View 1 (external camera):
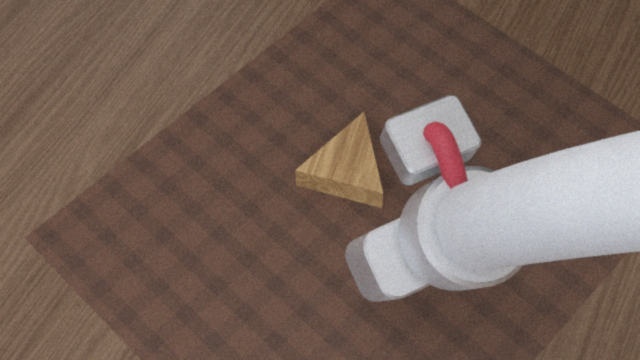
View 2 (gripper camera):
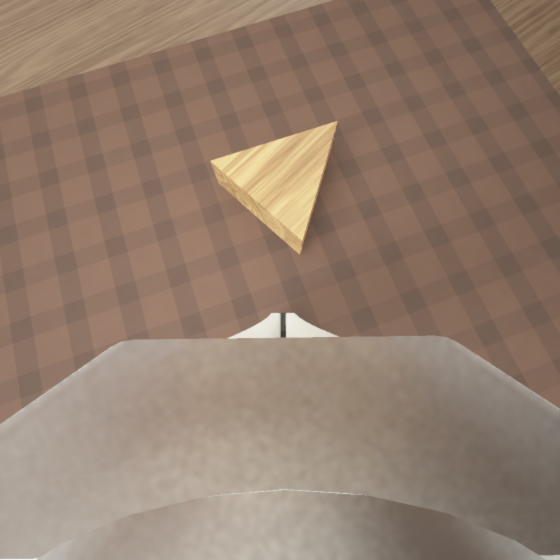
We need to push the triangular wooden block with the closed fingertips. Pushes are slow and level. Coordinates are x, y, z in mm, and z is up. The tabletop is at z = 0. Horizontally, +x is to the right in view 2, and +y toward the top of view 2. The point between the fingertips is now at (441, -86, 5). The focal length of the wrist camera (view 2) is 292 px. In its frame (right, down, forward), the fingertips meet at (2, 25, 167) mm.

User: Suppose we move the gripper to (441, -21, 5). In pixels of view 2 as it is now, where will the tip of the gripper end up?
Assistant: (282, 217)

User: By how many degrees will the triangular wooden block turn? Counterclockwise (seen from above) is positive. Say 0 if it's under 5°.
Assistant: 19
